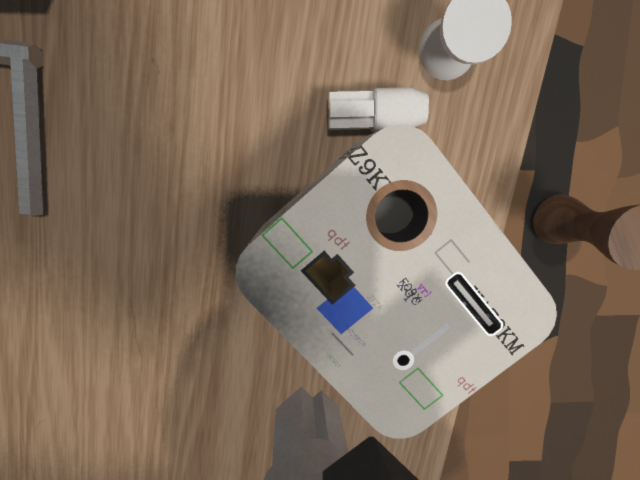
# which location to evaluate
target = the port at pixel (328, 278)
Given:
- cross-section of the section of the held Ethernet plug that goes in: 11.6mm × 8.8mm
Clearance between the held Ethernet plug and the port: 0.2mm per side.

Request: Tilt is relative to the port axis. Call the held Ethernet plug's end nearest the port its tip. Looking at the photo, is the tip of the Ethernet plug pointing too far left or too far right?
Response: It's pointing too far left.

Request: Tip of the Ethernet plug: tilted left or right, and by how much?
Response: Left by 3°

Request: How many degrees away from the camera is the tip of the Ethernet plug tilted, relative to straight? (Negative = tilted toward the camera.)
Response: 2°

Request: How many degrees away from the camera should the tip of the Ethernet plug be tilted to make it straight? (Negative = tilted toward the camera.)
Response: -2°

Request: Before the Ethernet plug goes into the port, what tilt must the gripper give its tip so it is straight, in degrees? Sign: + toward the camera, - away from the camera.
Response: +2°

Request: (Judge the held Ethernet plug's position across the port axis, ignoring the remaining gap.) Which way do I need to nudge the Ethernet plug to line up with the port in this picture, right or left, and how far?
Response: Right, 6.8 mm

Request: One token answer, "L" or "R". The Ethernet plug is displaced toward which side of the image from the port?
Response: L

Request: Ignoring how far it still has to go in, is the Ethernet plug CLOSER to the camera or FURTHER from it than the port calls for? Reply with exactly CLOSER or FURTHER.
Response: FURTHER

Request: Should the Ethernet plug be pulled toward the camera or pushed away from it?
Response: pulled
